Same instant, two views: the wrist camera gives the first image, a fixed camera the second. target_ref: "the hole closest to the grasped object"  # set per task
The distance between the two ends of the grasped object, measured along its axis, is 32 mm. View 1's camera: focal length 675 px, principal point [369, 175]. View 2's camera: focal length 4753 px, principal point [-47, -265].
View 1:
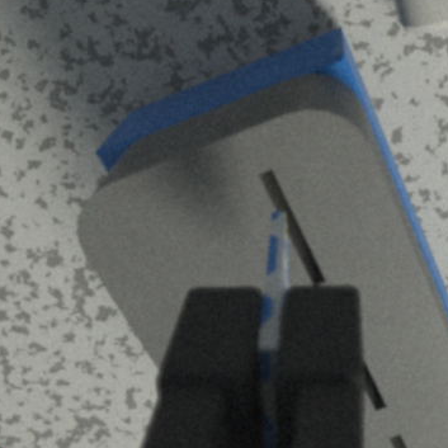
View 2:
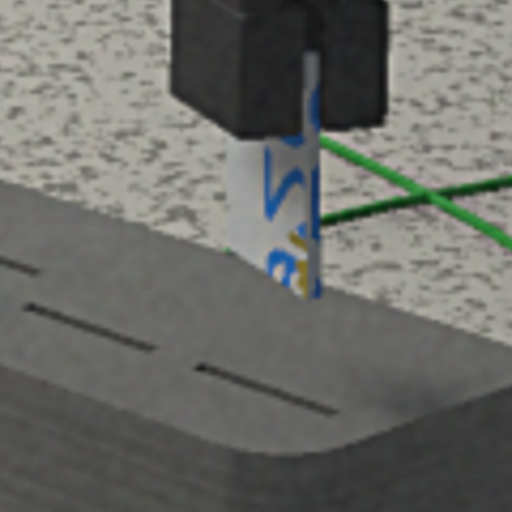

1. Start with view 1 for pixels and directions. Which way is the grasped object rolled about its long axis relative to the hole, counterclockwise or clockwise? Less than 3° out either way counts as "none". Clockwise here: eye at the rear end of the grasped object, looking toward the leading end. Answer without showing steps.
clockwise
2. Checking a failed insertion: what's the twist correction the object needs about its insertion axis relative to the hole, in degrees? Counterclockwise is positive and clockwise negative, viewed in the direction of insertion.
22°
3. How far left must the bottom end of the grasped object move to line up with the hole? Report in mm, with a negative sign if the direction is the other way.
-1
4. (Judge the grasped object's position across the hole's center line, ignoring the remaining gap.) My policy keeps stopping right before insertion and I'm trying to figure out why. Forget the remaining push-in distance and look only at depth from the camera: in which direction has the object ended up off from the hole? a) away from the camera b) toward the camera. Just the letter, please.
a
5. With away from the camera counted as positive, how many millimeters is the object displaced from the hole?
1 mm
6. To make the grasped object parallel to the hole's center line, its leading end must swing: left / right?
right
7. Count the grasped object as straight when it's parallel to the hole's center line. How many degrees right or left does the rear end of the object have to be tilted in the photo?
2° left.
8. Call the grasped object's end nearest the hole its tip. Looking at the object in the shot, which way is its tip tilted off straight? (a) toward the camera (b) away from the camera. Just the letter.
a
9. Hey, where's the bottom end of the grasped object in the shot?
[281, 278]
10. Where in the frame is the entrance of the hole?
[293, 230]
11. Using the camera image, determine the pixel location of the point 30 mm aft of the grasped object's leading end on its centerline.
[273, 418]
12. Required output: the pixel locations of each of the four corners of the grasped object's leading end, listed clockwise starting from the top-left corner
[272, 211], [286, 211], [290, 339], [278, 339]
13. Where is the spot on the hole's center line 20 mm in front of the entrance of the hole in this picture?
[288, 290]
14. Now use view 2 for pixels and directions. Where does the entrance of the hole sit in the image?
[265, 389]
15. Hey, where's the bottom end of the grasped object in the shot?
[274, 273]
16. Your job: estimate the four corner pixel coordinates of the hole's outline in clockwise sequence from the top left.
[190, 367], [204, 363], [342, 411], [329, 416]
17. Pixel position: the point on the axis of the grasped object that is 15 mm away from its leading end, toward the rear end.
[272, 160]
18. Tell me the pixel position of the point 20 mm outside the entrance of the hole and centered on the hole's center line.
[268, 241]
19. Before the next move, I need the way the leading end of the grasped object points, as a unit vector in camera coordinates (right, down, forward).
[0.03, 0.98, 0.19]
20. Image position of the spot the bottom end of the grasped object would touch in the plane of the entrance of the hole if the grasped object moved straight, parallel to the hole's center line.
[272, 386]
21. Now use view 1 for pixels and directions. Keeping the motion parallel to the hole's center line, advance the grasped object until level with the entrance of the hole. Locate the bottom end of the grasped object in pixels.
[286, 233]
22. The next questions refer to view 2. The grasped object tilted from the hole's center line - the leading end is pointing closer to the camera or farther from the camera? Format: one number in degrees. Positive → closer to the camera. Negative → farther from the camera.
1
